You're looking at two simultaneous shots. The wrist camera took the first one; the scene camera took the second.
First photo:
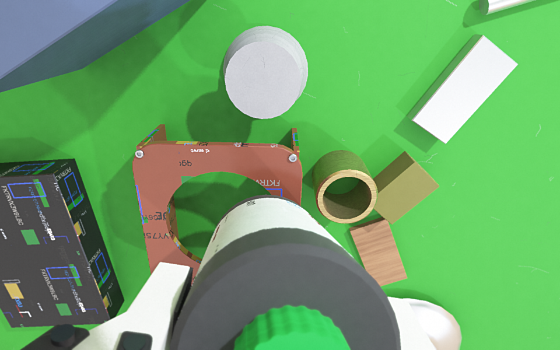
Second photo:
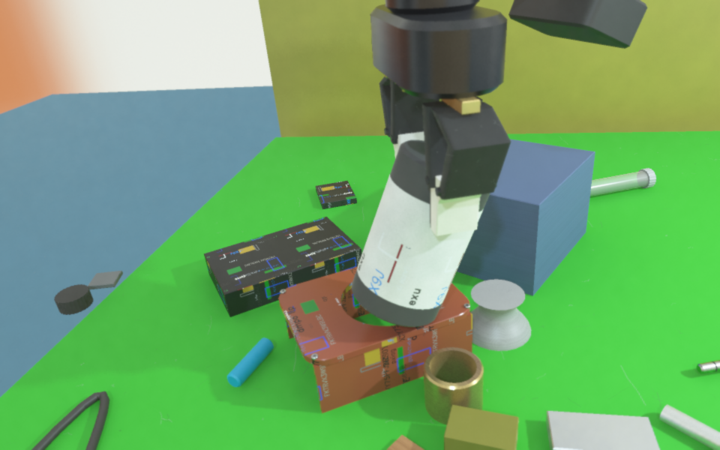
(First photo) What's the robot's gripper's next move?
Tilt the gripped bottle's back end 22.4 degrees away from the viewer, pivoting on its leading end. Move the gripped bottle 25 mm to the left. Then guide it straight in.
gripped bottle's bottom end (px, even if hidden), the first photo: [266, 248]
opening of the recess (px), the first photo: [224, 224]
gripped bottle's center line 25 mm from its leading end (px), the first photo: [269, 263]
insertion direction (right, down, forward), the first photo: [0.01, -0.43, 0.90]
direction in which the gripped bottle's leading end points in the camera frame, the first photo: [-0.10, -0.07, 0.99]
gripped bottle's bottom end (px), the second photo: [393, 300]
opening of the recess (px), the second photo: [387, 296]
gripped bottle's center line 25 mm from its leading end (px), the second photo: [406, 267]
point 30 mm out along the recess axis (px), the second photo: [384, 259]
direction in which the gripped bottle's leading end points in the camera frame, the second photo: [-0.29, 0.87, 0.40]
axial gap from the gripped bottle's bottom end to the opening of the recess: 14 mm
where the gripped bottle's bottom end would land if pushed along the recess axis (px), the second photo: [394, 317]
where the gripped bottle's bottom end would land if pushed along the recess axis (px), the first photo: [267, 233]

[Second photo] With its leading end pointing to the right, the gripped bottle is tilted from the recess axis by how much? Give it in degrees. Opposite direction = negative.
-22.3

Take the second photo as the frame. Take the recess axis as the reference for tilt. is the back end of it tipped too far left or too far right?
right
